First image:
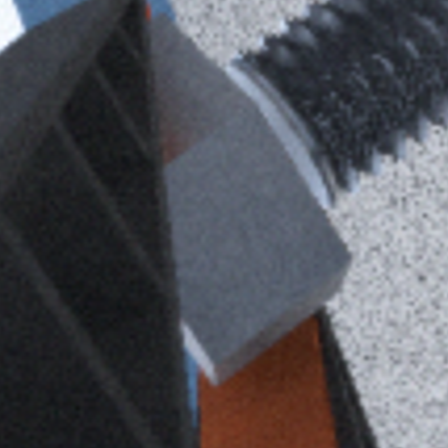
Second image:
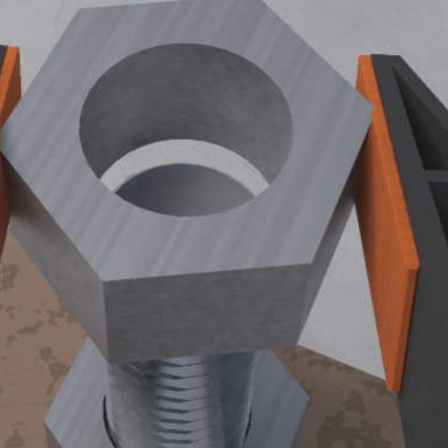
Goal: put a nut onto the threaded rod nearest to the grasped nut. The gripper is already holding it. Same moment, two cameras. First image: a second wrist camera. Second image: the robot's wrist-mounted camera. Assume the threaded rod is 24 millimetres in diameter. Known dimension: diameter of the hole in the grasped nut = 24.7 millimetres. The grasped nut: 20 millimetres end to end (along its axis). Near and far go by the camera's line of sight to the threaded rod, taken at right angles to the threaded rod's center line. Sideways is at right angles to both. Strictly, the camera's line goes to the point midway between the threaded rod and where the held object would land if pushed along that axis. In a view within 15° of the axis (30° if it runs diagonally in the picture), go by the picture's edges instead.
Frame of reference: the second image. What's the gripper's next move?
It's lined up and straight, so push it straight on.
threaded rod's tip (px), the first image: x=276, y=136
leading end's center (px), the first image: x=253, y=152
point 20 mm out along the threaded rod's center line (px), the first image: x=150, y=227
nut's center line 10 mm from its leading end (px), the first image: x=191, y=198
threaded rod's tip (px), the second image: x=182, y=232
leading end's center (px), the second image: x=183, y=218
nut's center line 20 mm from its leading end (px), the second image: x=185, y=127
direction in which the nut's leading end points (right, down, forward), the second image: [0.04, 0.63, 0.78]
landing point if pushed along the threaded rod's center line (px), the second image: x=182, y=232
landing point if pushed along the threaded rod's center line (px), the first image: x=276, y=136
